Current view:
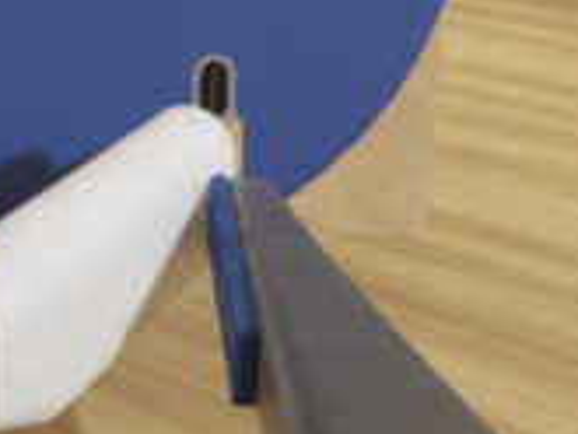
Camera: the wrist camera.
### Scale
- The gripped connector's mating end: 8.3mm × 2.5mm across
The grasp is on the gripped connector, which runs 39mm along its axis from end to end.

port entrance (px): [213, 102]
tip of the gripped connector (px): [228, 156]
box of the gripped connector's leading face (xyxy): [214, 111, 243, 201]
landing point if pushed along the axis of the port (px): [216, 99]
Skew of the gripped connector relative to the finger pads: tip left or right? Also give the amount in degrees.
right, 30 degrees
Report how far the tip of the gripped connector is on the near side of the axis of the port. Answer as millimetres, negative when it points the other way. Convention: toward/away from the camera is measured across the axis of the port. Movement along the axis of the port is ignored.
0
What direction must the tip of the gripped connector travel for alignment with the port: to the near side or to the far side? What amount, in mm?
0 mm
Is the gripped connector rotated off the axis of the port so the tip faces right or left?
right
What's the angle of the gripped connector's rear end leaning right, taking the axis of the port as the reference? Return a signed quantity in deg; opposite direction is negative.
-29
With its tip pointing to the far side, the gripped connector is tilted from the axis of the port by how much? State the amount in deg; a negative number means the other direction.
+9
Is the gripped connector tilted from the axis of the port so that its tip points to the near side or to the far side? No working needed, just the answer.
far side
